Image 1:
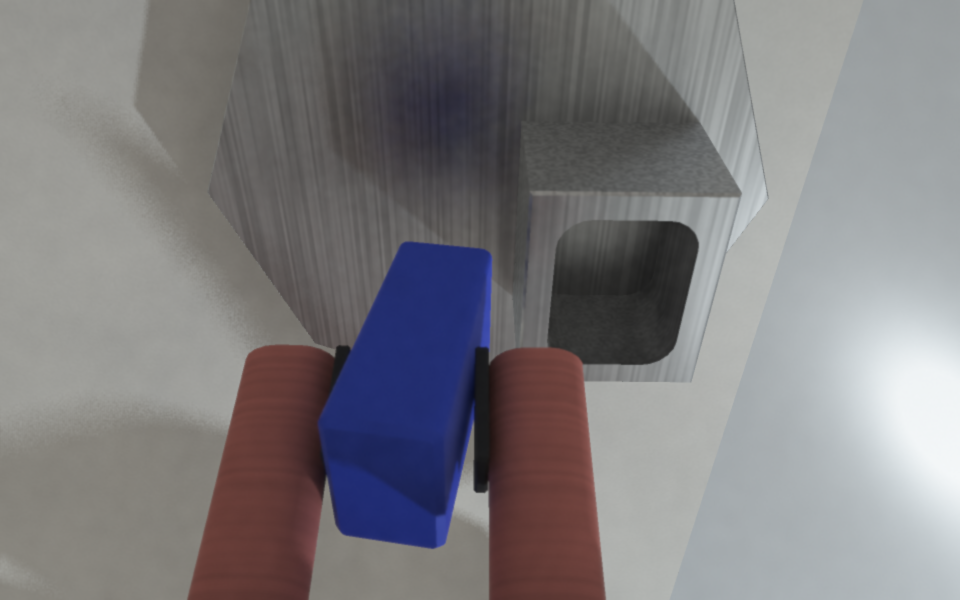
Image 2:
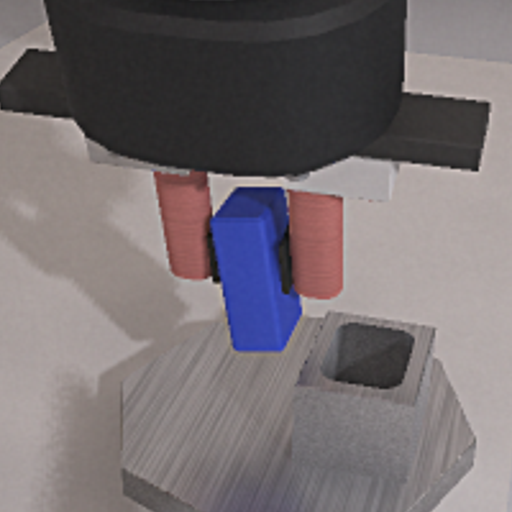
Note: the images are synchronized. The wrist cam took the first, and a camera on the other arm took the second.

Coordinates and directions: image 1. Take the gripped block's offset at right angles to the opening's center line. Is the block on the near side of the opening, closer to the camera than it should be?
Yes
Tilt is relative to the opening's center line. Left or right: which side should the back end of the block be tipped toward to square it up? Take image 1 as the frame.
Right
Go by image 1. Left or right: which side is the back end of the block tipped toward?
Left
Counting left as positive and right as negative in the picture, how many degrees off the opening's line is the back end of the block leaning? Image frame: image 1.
9°
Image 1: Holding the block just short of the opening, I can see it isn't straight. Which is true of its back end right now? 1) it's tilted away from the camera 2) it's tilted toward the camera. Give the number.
2
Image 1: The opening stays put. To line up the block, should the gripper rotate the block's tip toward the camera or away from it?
Rotate the tip 2° toward the camera.
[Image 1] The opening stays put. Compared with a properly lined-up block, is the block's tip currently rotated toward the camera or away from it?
The tip is rotated 2° away from the camera.
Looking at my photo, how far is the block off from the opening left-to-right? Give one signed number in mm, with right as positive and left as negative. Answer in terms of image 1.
-23.9 mm
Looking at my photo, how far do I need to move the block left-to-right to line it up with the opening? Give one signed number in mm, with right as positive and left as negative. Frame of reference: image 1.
+23.9 mm
